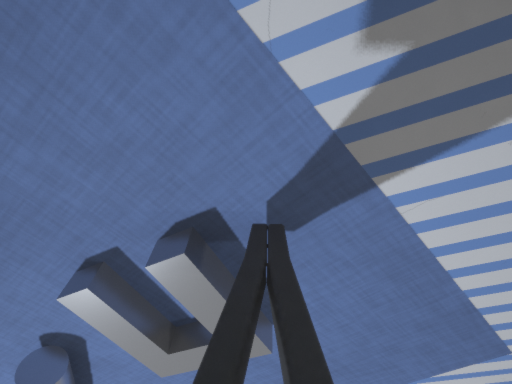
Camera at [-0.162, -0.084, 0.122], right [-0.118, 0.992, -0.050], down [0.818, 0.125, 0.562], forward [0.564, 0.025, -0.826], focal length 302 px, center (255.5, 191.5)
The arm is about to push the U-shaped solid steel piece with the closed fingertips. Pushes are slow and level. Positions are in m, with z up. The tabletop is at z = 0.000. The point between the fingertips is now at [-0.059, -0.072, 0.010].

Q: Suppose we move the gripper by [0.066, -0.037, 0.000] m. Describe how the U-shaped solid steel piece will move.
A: It slides along with almost no turn.
